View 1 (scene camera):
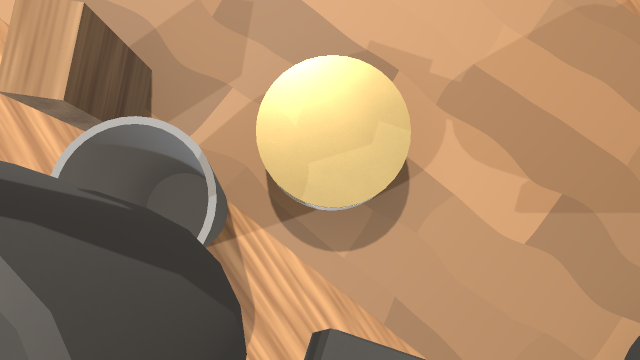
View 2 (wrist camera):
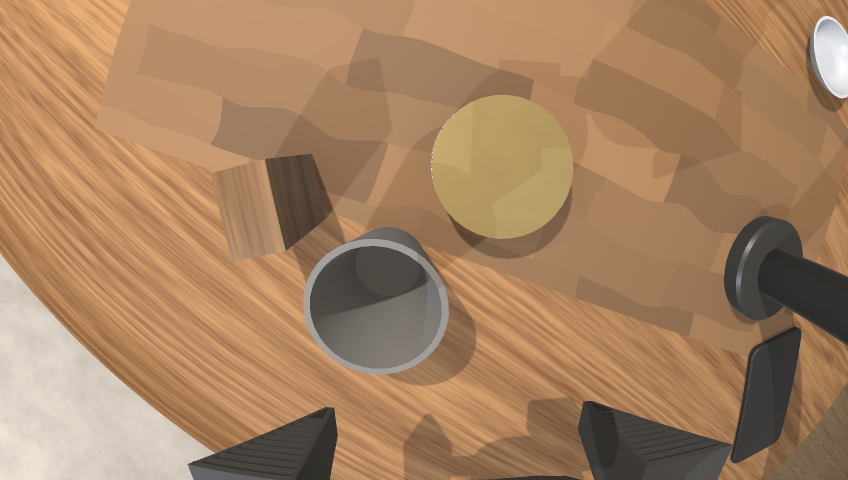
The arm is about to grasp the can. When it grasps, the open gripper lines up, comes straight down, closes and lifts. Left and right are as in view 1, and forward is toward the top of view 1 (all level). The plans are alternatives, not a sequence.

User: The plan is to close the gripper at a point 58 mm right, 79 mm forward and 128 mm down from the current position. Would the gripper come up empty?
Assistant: No

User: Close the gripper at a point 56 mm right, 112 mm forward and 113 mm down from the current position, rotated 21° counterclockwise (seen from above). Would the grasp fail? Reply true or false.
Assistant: true

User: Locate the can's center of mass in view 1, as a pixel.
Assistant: [332, 136]
